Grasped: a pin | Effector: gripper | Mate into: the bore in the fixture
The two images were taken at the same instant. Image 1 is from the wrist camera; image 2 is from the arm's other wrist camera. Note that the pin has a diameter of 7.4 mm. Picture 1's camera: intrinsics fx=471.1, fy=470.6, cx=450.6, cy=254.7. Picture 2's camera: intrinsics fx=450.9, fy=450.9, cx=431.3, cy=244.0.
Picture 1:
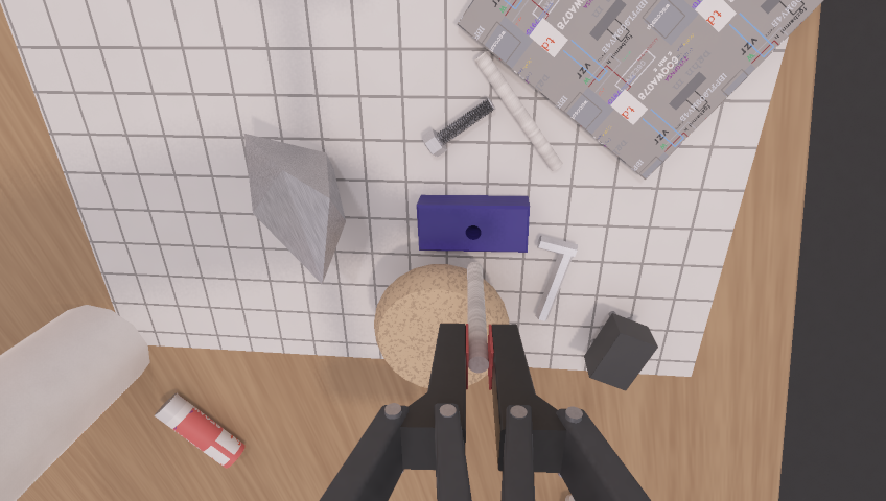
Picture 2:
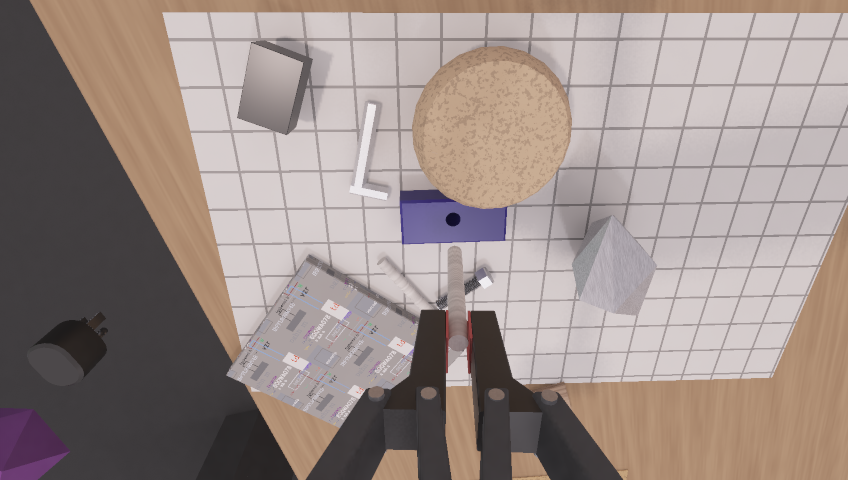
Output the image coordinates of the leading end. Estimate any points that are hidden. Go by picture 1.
(474, 268)
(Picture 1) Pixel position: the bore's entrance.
(473, 232)
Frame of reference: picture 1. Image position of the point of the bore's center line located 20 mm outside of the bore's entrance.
(471, 247)
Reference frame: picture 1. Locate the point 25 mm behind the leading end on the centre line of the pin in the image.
(475, 294)
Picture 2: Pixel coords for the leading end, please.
(454, 252)
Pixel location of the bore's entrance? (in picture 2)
(453, 219)
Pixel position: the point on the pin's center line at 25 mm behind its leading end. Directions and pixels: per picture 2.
(455, 277)
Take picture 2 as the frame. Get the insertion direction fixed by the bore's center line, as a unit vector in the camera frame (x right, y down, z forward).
[-0.04, -0.44, 0.90]
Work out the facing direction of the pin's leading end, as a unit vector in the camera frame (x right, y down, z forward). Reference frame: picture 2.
[0.03, -0.44, 0.90]
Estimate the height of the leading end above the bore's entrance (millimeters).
43.1
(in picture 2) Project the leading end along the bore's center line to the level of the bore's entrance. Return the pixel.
(448, 219)
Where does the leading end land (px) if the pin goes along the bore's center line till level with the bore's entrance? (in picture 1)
(478, 233)
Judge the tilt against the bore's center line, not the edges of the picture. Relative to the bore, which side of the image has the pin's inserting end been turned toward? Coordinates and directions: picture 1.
Left
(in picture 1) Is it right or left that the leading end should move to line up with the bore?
Left
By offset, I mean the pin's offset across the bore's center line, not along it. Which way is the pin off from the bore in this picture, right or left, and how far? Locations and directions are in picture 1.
Right, 2.8 mm
